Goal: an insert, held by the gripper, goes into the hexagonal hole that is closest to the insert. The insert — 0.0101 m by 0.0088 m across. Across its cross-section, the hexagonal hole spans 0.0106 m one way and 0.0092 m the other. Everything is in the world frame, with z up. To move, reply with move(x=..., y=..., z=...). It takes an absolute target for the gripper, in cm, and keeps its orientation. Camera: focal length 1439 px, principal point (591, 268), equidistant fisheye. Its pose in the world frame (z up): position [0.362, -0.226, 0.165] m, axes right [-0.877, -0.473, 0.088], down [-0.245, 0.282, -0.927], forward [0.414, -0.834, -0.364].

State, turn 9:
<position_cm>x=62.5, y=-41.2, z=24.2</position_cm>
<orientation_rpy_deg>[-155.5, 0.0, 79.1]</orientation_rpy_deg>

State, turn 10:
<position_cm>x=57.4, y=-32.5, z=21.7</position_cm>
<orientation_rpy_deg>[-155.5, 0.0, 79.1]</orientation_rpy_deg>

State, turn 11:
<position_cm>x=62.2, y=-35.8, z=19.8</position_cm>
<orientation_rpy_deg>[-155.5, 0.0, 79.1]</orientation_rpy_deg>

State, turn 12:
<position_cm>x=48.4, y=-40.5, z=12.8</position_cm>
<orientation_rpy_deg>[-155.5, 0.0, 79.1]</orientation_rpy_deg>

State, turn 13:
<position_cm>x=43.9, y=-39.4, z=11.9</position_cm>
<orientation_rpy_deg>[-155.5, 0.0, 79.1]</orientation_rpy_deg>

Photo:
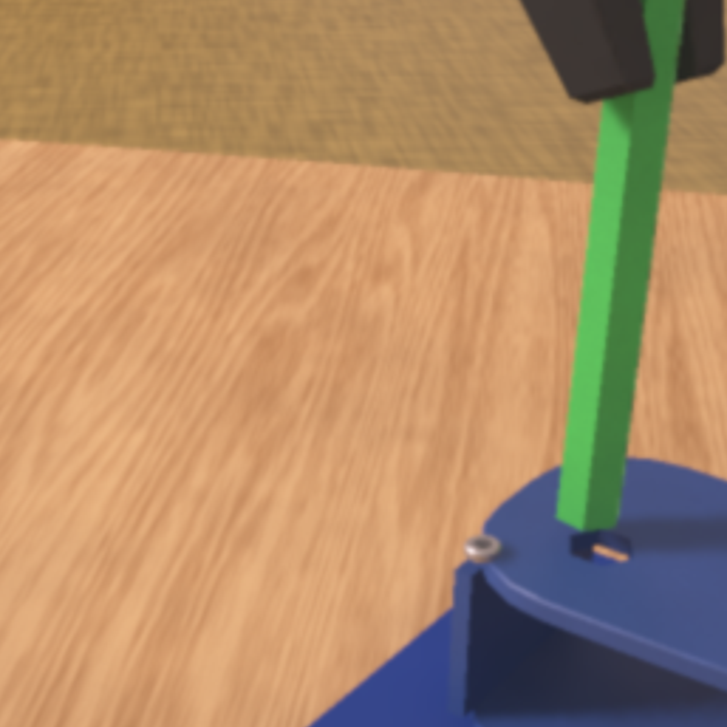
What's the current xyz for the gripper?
x=43.9, y=-39.4, z=11.9

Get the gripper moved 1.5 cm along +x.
move(x=45.4, y=-39.4, z=11.9)

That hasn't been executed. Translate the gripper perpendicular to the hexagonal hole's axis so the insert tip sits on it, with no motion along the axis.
move(x=43.6, y=-39.3, z=11.9)

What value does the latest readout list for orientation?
[-155.5, 0.0, 79.1]

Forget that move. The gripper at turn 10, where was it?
x=57.4, y=-32.5, z=21.7
